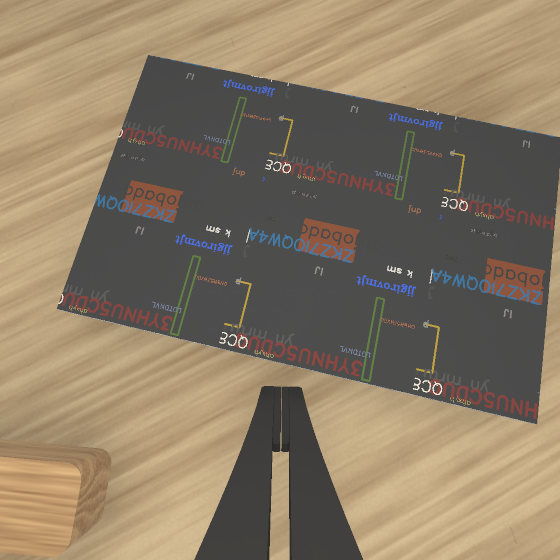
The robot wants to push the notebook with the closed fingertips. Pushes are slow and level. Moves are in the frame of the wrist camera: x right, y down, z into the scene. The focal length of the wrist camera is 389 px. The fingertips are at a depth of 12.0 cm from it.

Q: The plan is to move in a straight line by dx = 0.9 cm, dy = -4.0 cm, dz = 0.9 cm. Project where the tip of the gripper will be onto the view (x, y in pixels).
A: (307, 263)

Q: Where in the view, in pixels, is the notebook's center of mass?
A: (319, 226)

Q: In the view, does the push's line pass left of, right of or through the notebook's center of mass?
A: Through it

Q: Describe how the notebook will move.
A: It slides along with almost no turn.
